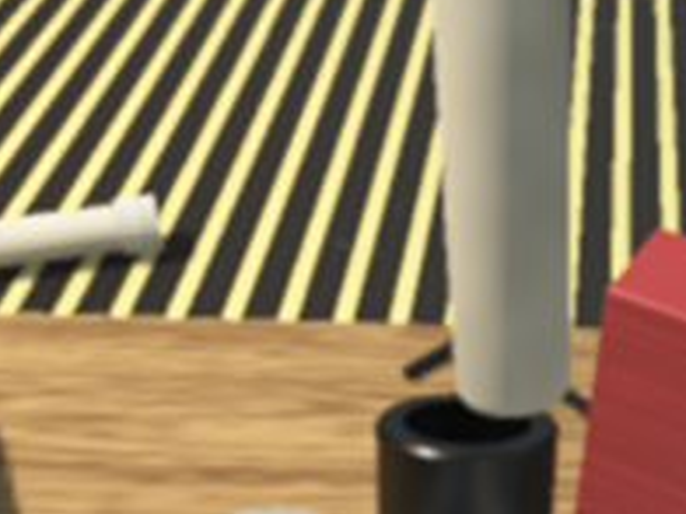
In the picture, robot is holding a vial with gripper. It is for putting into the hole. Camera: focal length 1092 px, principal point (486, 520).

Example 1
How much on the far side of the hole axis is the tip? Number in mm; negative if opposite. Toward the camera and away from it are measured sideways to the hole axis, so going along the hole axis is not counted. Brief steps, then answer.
Tip at (513, 391), hole at (467, 421)
Gap along the axis ≈ 4.3 mm
Pushed straight in, it lands at (511, 430)
Its miss has a component of 8.0 px nearer to the camera
Scale that way ≈ 3.36 px/mm
Offset = 8.0 / 3.36 = 2.4 mm
=> -2.4
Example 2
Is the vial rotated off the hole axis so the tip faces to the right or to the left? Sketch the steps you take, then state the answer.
Tip at (513, 391)
30 mm back along its center line: (503, 83)
If it were straight, that would be at (528, 75)
The difference has a component of 24.5 px to the left
At about 11.28 px/mm, that's 24.5 / 11.28 = 2.2 mm
Its rear end leans asin(2.2 / 30) = 4° that way, so its tip points to the right
=> Right
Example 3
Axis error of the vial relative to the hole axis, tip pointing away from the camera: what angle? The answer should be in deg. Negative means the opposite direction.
+9
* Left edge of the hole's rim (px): (402, 418)
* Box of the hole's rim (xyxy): [402, 399, 532, 445]
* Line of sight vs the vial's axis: 62°
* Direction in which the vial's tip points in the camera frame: [0.04, 0.82, 0.56]
